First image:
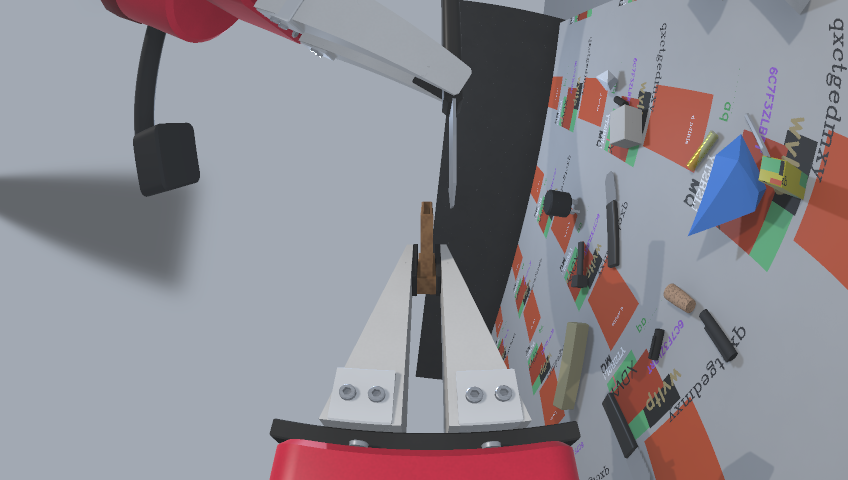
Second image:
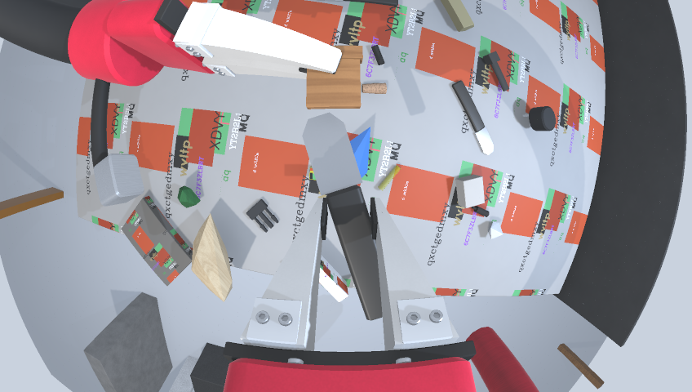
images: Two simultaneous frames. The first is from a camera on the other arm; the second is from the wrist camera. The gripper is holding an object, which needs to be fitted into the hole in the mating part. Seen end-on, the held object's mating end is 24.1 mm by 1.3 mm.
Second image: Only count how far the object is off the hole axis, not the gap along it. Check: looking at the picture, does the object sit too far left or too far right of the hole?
Too far left
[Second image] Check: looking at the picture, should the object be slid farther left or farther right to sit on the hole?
Farther right
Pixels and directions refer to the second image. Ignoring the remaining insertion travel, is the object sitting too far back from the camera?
Yes.
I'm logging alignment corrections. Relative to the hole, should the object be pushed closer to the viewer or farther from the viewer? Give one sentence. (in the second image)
It should be pushed closer to the viewer.
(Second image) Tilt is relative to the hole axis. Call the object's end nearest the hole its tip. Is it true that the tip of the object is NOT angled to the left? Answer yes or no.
no
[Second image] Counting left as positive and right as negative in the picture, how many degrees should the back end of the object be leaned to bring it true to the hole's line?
17°
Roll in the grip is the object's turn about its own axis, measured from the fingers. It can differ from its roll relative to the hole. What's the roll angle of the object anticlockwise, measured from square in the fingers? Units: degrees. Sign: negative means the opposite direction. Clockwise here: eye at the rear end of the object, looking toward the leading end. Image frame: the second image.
-2
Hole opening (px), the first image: x=426, y=207
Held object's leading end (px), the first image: x=452, y=207
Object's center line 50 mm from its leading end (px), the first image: x=451, y=95
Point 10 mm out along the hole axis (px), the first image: x=427, y=184
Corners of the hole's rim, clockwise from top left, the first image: x=424, y=201, x=429, y=201, x=430, y=213, x=423, y=213
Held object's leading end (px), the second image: x=318, y=115
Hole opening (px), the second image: x=333, y=107
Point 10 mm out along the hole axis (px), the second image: x=333, y=126
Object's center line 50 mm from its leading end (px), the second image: x=345, y=201
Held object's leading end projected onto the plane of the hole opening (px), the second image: x=318, y=112
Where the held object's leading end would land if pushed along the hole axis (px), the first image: x=451, y=211
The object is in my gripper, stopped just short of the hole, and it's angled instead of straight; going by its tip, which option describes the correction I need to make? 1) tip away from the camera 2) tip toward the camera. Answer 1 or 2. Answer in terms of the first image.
1
